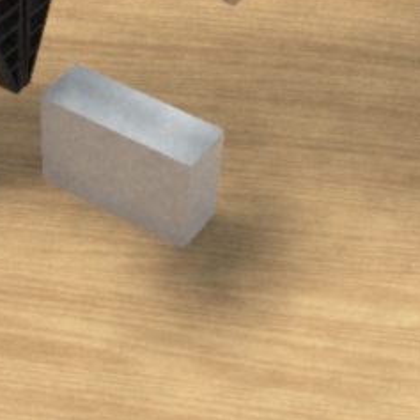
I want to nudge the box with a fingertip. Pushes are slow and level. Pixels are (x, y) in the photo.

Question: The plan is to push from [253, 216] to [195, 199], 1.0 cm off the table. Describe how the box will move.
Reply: It slides along with almost no turn.
